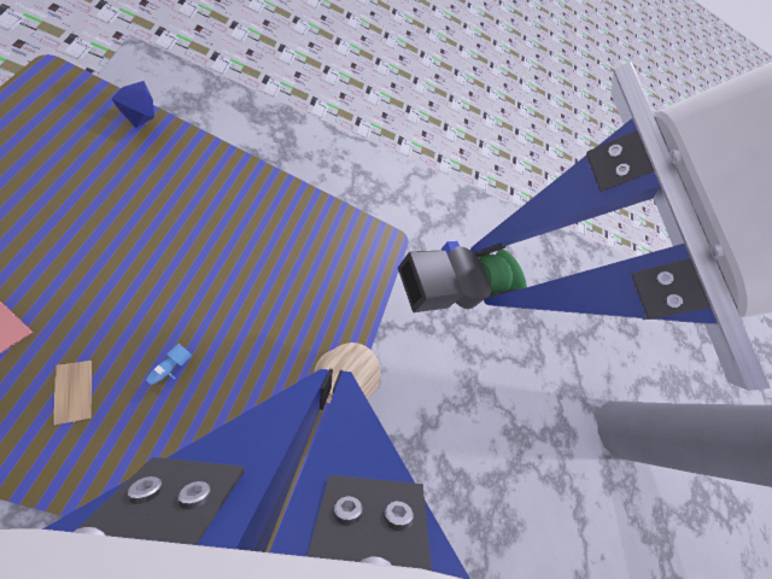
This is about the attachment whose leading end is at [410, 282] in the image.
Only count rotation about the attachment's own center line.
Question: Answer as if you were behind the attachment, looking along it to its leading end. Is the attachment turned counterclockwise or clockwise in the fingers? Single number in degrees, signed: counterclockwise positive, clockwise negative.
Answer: -12

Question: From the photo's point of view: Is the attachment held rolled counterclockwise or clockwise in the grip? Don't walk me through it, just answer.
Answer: counterclockwise

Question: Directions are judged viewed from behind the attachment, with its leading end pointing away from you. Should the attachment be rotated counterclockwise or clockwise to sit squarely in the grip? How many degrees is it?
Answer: counterclockwise, 12°

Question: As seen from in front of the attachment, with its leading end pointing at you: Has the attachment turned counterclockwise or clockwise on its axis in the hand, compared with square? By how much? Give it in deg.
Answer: counterclockwise, 12°
